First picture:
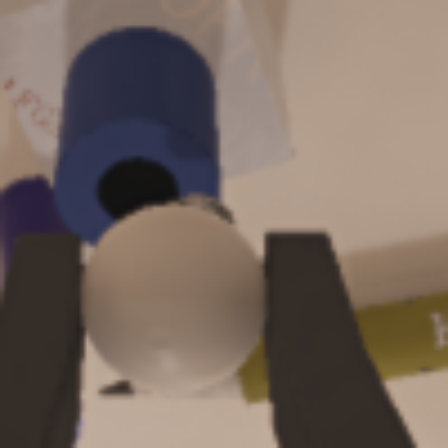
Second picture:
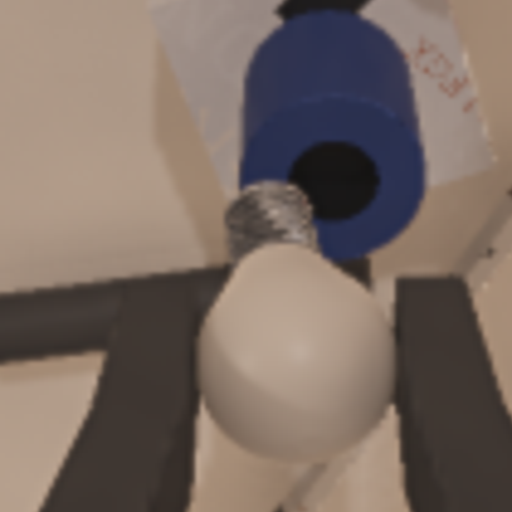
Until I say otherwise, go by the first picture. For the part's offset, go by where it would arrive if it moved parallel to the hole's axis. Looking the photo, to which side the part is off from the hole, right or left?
Right
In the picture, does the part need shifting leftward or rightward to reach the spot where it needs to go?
It needs shifting leftward.
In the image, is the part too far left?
No
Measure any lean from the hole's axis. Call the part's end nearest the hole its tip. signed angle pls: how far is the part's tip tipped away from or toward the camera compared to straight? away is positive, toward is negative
+16°
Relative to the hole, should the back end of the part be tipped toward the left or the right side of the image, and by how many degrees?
Toward the right side, 8 degrees
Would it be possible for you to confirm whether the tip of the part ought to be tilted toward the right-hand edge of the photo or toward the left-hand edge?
It ought to be tilted toward the left-hand edge.
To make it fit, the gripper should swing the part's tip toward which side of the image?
Left
